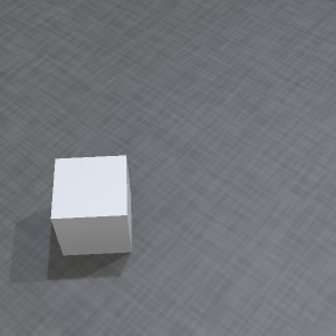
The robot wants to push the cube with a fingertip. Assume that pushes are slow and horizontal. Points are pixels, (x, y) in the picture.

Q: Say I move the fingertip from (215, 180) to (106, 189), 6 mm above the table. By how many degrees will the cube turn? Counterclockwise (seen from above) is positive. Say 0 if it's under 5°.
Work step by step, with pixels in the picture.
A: In the picture, it goes mostly left.
The center of mass is at (94, 206). Projected to the push's height, it's at (96, 214).
The push's line passes above the center of mass.
Pushing left, above the center of mass, turns it counterclockwise.
Answer: 35
